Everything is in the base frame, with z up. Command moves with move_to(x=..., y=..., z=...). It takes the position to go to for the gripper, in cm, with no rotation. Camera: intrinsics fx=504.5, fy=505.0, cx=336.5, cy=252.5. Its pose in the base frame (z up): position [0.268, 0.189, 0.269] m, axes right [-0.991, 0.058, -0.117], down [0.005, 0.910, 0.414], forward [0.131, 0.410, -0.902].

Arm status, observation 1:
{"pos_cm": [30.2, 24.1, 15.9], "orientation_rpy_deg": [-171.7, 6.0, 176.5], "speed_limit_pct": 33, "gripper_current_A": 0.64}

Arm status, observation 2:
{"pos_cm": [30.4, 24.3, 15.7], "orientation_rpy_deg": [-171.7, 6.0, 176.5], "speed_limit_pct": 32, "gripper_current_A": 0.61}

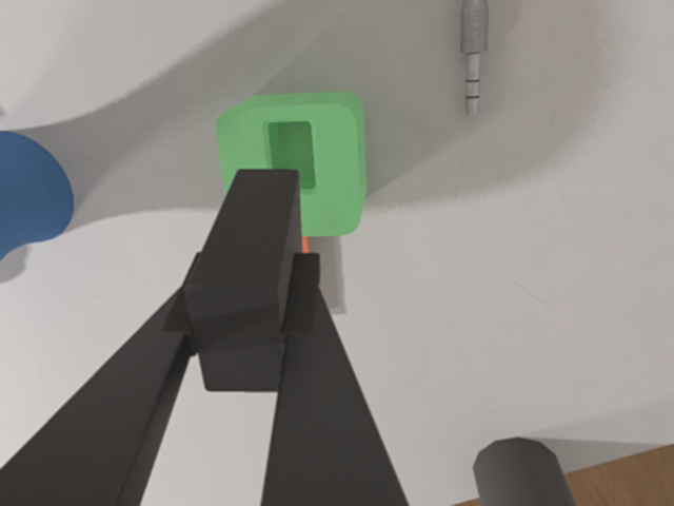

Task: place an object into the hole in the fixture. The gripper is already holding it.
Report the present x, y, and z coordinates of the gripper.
[30.4, 24.3, 15.7]
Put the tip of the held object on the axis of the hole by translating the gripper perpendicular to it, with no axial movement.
move_to(x=31.6, y=24.7, z=15.7)
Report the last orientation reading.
[-171.7, 6.0, 176.5]
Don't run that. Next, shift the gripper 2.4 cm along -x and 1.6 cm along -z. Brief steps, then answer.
Now at [30.4, 24.3, 15.7]
Move by [-2.4, 0.0, -1.6]
x: 30.4 - 2.4 = 28.0
y: 24.3 + 0.0 = 24.3
z: 15.7 - 1.6 = 14.1
Answer: move_to(x=28.0, y=24.3, z=14.1)
